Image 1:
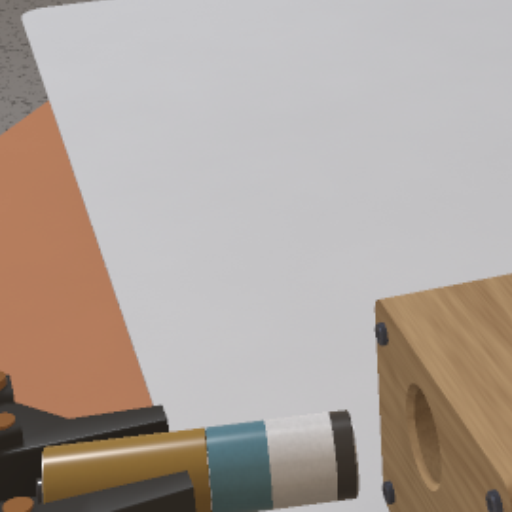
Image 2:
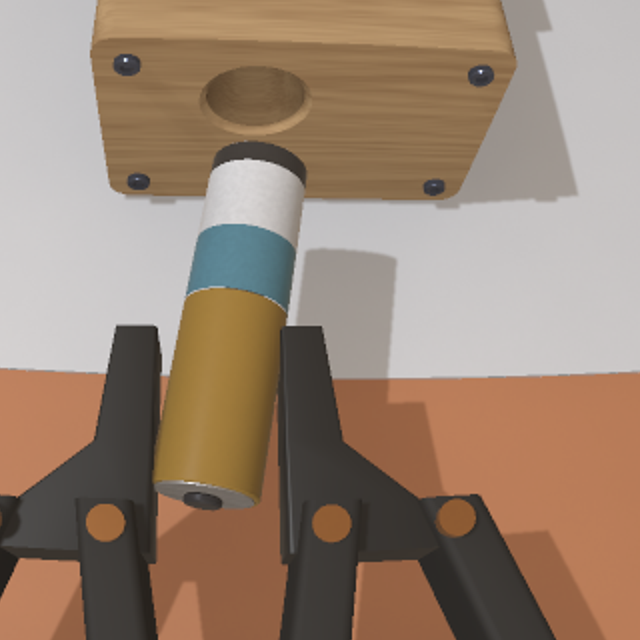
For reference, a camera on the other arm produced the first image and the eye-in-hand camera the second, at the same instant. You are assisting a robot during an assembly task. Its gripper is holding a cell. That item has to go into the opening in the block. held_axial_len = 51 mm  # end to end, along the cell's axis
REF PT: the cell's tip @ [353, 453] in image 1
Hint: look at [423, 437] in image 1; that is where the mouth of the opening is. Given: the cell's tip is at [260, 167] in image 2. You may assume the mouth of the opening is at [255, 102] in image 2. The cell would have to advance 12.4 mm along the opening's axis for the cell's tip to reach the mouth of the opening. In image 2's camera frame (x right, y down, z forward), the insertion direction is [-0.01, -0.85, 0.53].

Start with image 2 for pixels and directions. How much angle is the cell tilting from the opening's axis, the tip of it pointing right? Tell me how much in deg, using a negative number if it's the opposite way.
+9
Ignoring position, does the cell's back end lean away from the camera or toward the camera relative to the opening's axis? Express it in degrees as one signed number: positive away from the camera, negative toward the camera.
-1
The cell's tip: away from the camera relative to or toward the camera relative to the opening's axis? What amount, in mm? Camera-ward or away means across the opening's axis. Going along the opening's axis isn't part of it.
Toward, 0.1 mm
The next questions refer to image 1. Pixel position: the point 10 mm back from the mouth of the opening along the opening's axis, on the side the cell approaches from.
[366, 449]
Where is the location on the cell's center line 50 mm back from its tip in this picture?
[45, 493]
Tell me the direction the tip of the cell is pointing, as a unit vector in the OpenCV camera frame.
[0.98, -0.08, 0.16]
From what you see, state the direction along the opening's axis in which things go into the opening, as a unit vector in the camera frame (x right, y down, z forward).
[0.94, -0.13, 0.31]
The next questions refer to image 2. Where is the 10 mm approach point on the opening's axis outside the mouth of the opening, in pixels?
[256, 154]
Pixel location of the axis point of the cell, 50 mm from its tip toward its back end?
[203, 496]
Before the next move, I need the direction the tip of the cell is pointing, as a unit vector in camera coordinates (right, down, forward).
[0.15, -0.83, 0.53]
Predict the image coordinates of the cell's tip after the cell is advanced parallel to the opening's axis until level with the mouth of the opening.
[258, 102]
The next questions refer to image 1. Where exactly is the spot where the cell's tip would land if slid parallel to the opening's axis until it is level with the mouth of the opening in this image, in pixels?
[424, 437]
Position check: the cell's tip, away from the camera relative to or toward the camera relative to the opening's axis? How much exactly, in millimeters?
Toward, 0.4 mm
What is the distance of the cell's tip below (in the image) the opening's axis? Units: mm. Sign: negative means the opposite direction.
+0.2
